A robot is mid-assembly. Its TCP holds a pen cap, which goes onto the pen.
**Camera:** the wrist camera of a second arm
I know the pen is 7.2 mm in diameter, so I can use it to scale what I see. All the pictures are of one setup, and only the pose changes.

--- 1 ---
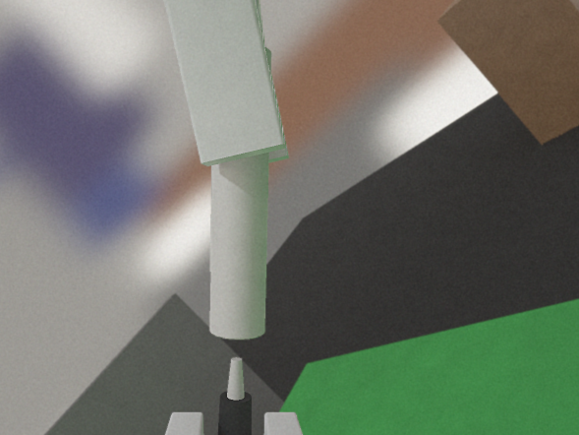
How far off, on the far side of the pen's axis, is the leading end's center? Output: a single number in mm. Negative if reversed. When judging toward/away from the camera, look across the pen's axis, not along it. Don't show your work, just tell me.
-0.7
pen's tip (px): [236, 359]
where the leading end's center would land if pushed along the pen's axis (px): [236, 360]
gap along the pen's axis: 5.8 mm

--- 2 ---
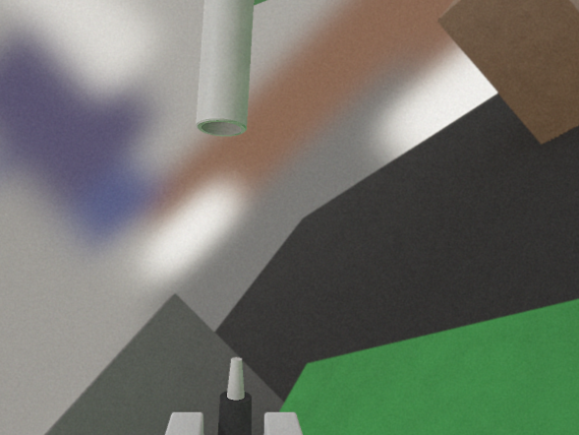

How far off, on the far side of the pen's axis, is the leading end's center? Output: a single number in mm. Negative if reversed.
+9.2
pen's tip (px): [236, 359]
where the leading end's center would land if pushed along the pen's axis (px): [216, 345]
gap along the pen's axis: 47.8 mm

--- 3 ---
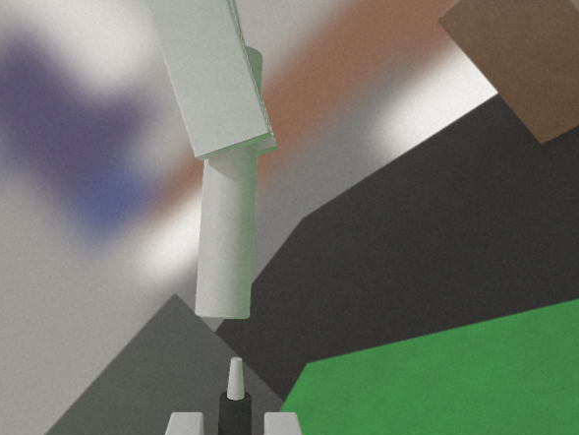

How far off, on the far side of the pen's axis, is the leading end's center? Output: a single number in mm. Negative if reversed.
+0.6
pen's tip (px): [236, 359]
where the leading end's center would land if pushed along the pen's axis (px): [221, 357]
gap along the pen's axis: 8.6 mm
